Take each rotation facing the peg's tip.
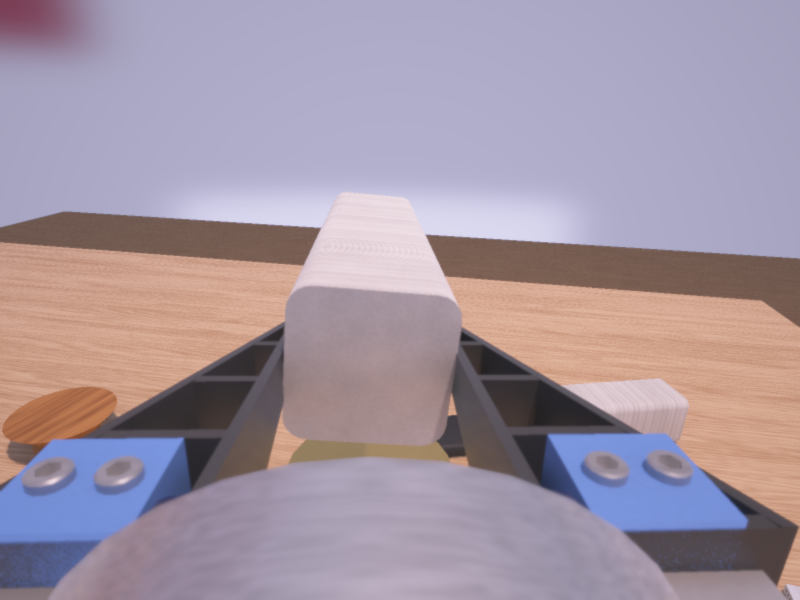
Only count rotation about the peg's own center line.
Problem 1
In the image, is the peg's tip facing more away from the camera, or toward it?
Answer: away

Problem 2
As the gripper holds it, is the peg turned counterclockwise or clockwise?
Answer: counterclockwise
